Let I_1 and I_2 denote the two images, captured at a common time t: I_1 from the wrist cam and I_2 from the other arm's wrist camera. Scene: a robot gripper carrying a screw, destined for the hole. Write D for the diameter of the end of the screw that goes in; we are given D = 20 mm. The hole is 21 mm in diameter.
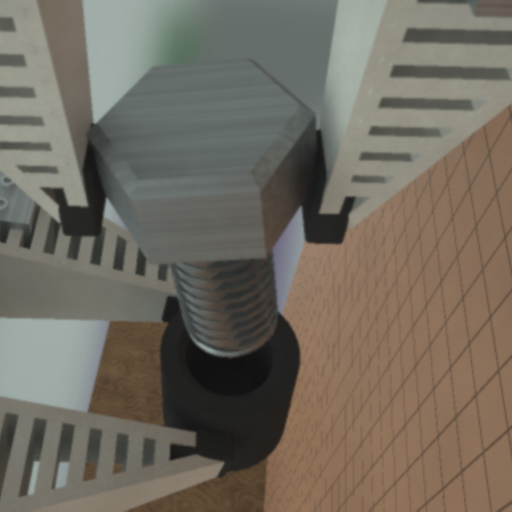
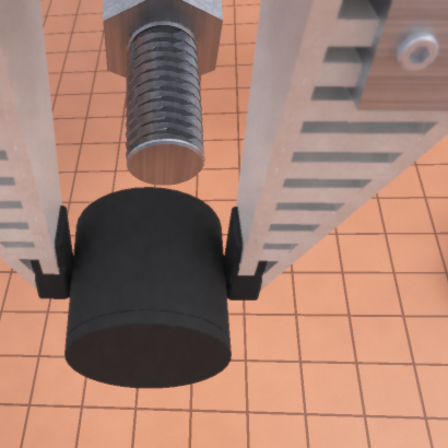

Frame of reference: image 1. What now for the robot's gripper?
Swing the screw's back end 8° to the right, pivoting on its leading end. Shift the screw 4 mm away from the viewer. Then slide it straight in.
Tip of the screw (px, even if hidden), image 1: (231, 318)
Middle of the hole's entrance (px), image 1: (230, 350)
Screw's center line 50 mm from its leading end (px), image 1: (201, 139)
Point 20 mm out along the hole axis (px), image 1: (234, 302)
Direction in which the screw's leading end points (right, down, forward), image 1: [0.13, 0.69, 0.71]
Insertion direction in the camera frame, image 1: [-0.01, 0.68, 0.73]
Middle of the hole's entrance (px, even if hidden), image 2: (148, 233)
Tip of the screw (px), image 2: (165, 165)
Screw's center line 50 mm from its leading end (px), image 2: (161, 16)
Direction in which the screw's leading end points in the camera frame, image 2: [0.01, 0.91, -0.41]
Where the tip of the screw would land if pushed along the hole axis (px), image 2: (166, 232)
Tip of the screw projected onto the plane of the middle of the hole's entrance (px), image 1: (227, 365)

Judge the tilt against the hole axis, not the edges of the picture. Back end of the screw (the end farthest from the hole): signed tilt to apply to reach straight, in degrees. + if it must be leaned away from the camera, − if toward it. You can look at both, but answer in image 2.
8°

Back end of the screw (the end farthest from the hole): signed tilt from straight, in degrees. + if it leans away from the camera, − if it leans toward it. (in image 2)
-8°

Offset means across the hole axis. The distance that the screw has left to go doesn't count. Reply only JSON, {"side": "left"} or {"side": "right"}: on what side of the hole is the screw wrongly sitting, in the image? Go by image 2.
{"side": "right"}

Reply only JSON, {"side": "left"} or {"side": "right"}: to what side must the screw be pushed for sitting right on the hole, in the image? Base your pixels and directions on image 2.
{"side": "left"}
